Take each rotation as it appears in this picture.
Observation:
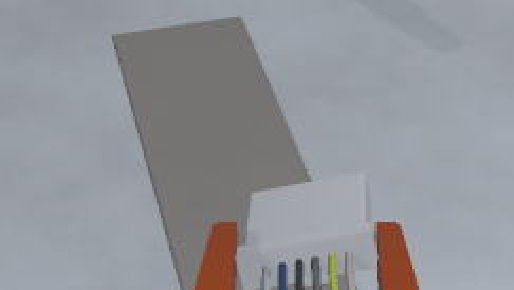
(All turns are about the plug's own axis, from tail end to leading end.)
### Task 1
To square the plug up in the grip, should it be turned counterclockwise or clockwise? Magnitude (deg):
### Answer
Clockwise, 13°
